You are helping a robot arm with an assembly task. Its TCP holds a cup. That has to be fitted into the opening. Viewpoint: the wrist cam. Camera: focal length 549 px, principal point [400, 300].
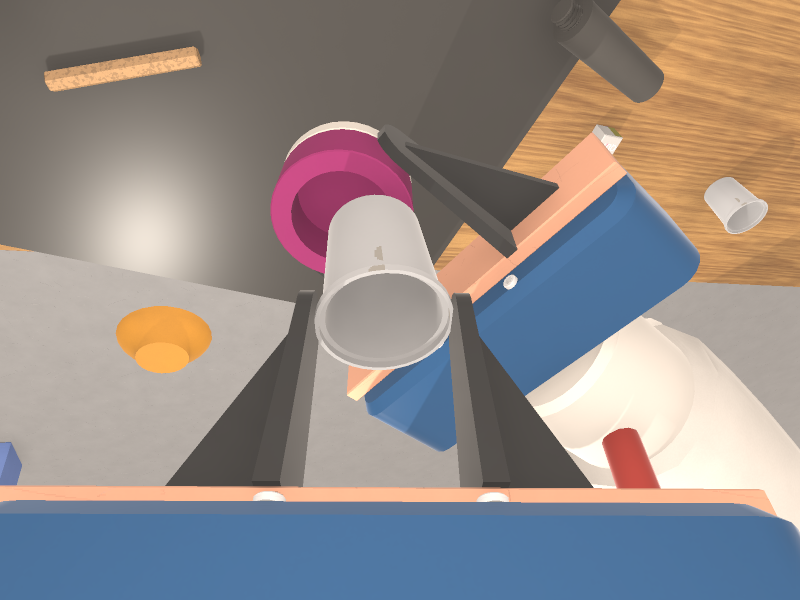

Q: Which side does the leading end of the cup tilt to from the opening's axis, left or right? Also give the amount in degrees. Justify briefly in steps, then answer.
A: Leading end at [374, 234]
30 mm back along its center line: [382, 303]
If it were straight, that would be at [371, 295]
The difference has a component of 11.8 px right
At about 3.97 px/mm, that's 11.8 / 3.97 = 3.0 mm
Its rear end leans asin(3.0 / 30) = 6° that way, so its leading end points left
So: left, 6°
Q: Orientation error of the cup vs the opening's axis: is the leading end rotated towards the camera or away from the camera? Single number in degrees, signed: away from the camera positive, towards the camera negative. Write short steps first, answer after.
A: Leading end at [374, 234]
30 mm back along its center line: [382, 303]
If it were straight, that would be at [371, 295]
The difference has a component of 7.0 px away from the camera
At about 3.16 px/mm, that's 7.0 / 3.16 = 2.2 mm
Its rear end leans asin(2.2 / 30) = 4° that way, so its leading end points towards the camera
So: -4
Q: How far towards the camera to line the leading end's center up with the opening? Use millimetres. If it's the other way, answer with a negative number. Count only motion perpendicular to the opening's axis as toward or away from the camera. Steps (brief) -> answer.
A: Leading end at [374, 234], opening at [342, 218]
Gap along the axis ≈ 5.4 mm
Pushed straight in, it lands at [374, 225]
Its miss has a component of 3.2 px away from the camera
Scale that way ≈ 2.93 px/mm
Offset = 3.2 / 2.93 = 1.1 mm
So: 1.1
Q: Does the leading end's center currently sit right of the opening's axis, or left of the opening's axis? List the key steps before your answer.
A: Leading end at [374, 234], opening at [342, 218]
Gap along the axis ≈ 5.4 mm
Pushed straight in, it lands at [374, 225]
Its miss has a component of 33.0 px right
Scale that way ≈ 3.34 px/mm
Offset = 33.0 / 3.34 = 9.9 mm
So: right
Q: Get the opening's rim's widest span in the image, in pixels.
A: 102 px
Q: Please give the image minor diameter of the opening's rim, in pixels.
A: 89 px
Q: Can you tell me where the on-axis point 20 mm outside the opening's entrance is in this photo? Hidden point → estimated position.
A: [337, 254]
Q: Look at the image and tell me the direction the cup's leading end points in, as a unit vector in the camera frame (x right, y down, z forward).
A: [-0.10, -0.67, 0.74]
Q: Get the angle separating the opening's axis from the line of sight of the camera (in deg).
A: 29°
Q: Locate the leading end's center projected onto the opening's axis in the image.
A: [341, 227]
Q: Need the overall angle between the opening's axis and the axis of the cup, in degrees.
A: 7°
